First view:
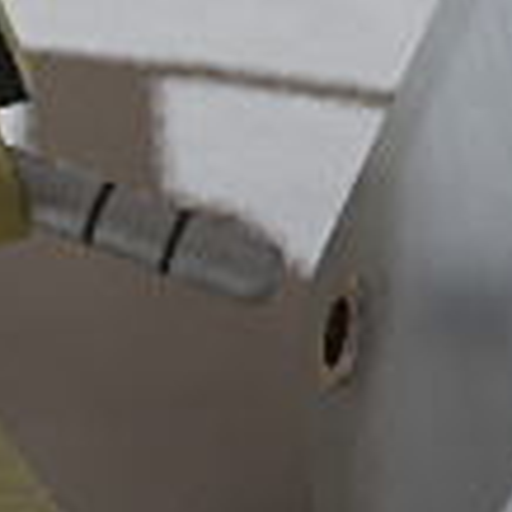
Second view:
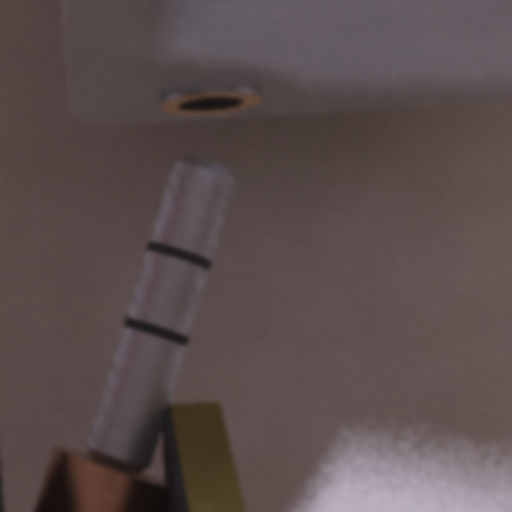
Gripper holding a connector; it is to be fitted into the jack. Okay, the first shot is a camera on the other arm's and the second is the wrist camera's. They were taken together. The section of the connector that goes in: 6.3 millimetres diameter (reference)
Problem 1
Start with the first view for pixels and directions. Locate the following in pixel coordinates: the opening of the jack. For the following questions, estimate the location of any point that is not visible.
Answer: (336, 332)

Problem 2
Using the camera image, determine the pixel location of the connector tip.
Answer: (275, 280)

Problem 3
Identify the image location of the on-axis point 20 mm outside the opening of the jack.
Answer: (121, 296)

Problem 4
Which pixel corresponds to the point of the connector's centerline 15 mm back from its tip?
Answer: (120, 221)

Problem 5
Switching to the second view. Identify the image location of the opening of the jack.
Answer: (210, 103)

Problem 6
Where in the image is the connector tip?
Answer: (206, 163)

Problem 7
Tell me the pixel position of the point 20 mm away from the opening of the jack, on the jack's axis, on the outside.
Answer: (228, 302)

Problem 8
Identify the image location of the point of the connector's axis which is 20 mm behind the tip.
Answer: (146, 362)

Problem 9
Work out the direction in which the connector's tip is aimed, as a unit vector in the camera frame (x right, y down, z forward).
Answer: [0.31, -0.93, 0.21]

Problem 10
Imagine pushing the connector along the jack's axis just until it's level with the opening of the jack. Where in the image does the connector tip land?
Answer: (201, 95)

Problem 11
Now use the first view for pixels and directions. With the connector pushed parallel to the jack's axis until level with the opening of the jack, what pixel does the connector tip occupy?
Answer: (349, 292)

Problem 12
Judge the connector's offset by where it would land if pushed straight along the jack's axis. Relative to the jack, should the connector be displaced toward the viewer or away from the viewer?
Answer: Away from the viewer

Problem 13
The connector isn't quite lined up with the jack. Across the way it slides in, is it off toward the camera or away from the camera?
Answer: toward

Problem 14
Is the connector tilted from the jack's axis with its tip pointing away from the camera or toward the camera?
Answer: toward

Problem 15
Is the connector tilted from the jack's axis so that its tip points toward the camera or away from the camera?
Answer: toward

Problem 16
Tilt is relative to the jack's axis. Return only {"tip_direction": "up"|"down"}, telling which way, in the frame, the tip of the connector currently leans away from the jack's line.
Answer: {"tip_direction": "down"}

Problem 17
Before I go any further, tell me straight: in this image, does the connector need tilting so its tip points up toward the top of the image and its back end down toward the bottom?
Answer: Yes

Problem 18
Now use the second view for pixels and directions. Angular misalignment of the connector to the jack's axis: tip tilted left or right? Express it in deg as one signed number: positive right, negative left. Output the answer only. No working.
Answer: 22
